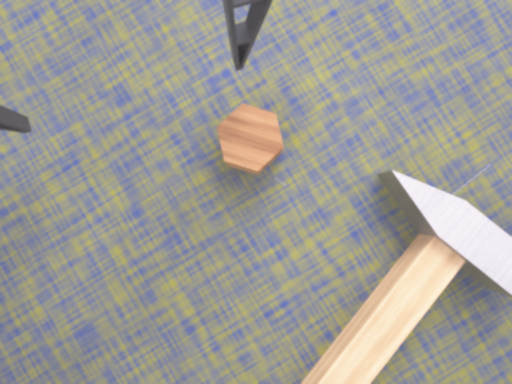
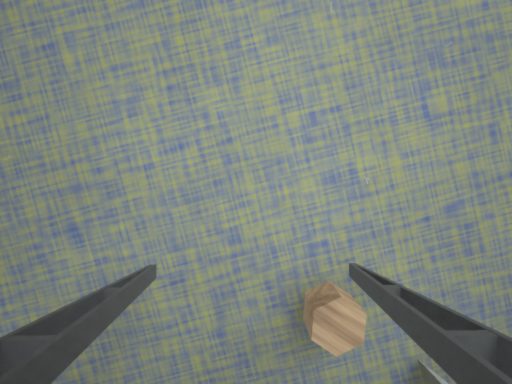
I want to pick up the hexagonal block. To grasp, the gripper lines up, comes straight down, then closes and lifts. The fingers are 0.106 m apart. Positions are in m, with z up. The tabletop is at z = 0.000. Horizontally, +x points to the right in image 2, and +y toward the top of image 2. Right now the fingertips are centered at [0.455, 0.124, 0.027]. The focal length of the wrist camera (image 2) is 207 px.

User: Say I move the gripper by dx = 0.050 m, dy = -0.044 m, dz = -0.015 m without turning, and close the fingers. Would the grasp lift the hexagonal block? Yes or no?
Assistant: Yes

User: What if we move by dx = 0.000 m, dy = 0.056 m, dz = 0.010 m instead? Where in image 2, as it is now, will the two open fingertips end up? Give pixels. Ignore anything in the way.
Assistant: [144, 166] and [360, 166]

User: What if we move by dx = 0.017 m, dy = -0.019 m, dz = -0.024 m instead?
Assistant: [200, 283] and [357, 282]

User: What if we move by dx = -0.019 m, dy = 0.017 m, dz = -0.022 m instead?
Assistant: [141, 231] and [304, 230]
